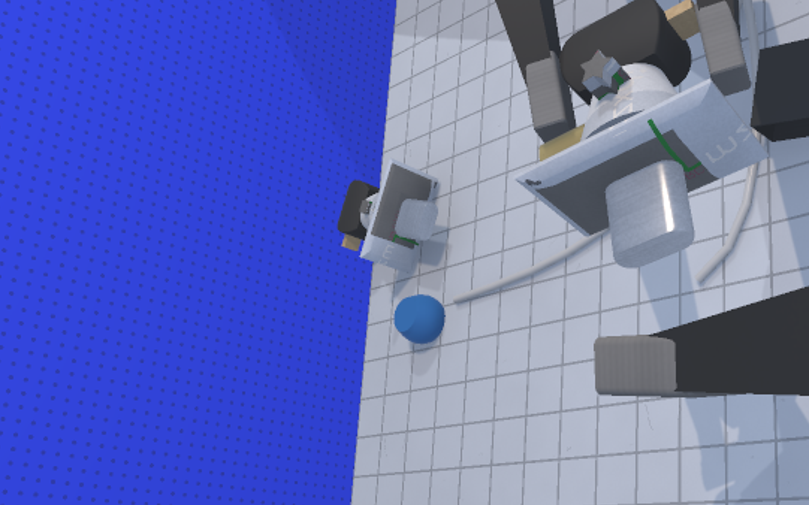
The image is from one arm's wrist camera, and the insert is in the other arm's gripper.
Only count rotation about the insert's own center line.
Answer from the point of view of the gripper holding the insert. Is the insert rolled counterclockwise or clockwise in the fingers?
Clockwise
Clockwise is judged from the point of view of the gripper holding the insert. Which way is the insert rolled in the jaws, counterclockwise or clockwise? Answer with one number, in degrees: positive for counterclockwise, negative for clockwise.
-14
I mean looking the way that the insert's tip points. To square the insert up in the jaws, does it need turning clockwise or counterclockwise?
Counterclockwise
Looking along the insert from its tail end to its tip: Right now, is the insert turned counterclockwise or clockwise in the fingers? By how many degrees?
Clockwise, 14°
